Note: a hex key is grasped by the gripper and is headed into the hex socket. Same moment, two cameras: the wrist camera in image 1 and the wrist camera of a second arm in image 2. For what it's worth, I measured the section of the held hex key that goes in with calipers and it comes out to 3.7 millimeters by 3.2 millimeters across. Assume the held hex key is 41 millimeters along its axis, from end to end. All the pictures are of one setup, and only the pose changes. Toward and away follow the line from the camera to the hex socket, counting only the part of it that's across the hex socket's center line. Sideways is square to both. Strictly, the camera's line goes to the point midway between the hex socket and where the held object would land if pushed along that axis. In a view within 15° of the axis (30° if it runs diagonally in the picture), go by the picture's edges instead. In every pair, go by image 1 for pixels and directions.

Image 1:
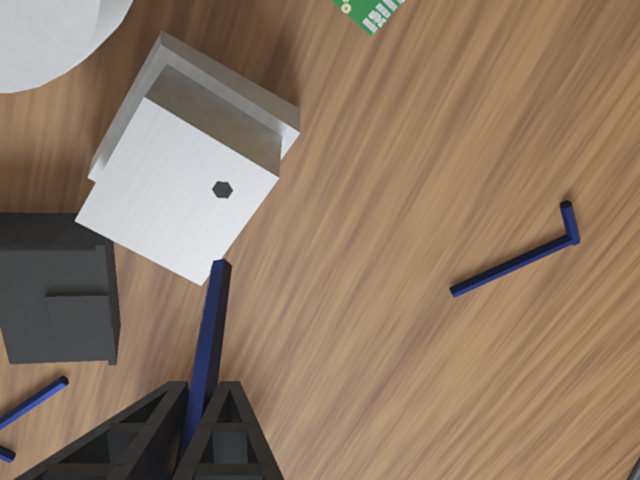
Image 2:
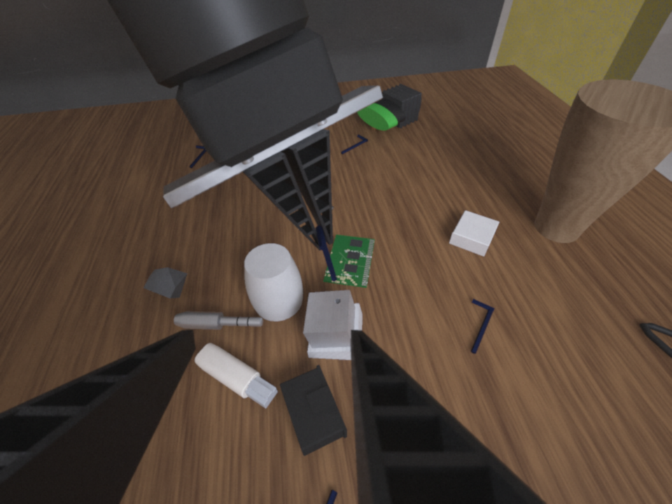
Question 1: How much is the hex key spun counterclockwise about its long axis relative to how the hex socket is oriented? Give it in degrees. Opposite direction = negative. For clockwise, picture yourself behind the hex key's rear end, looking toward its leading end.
14.7
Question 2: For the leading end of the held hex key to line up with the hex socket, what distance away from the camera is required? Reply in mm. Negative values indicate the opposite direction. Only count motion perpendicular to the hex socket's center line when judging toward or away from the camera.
-1.2
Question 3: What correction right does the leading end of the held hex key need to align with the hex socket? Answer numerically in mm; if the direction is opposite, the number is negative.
-2.8
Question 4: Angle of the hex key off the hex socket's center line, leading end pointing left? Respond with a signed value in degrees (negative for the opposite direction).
1.7
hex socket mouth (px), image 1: (222, 189)

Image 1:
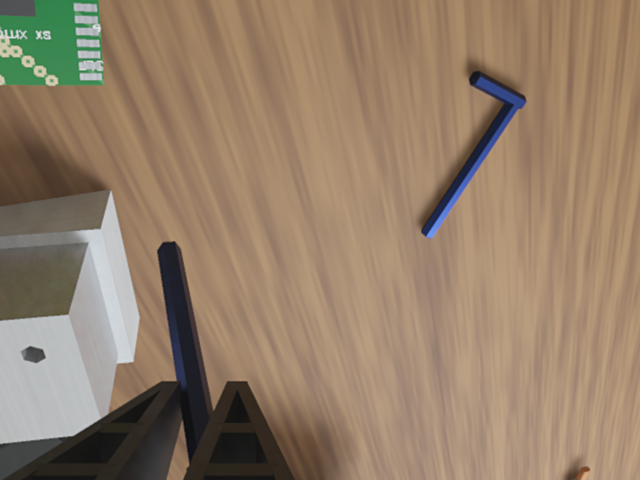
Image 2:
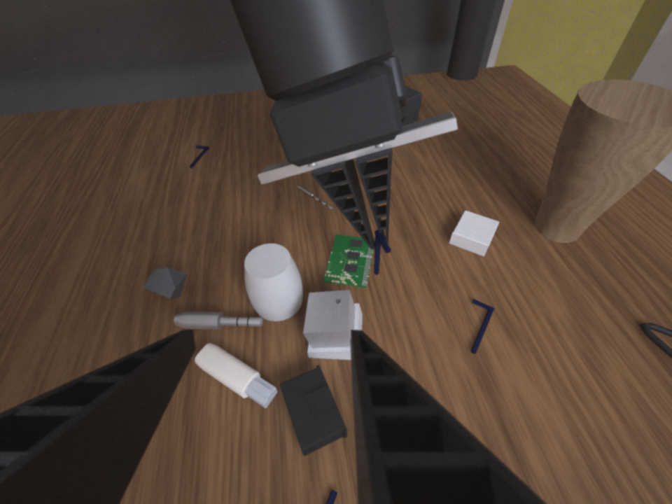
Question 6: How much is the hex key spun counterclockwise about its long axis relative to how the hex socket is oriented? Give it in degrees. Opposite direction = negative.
22.5
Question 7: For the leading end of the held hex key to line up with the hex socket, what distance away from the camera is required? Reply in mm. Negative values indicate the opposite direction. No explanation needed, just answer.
27.5
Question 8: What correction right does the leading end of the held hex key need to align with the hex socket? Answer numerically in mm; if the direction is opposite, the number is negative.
-16.6
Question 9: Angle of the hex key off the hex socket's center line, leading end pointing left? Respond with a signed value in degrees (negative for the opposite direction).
9.5
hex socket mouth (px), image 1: (33, 354)

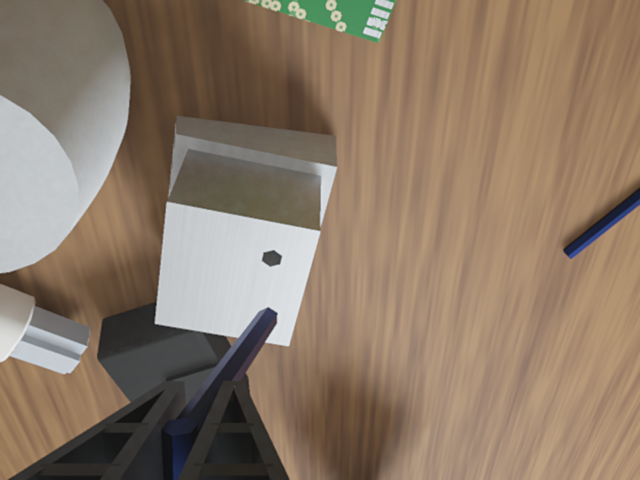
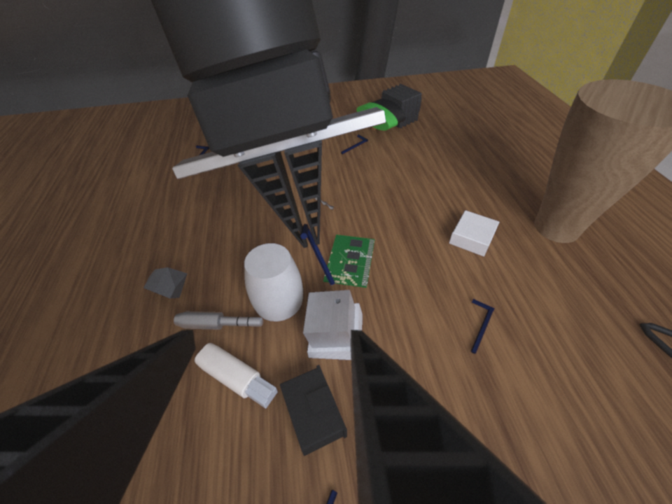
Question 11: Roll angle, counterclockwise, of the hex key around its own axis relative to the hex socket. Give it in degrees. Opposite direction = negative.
12.8
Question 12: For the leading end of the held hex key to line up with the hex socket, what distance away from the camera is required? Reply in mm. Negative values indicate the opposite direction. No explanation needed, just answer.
1.1
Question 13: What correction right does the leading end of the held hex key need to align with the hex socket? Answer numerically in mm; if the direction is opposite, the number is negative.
-0.6
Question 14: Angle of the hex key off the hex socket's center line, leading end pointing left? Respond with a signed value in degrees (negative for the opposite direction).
-11.1
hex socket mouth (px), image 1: (271, 258)
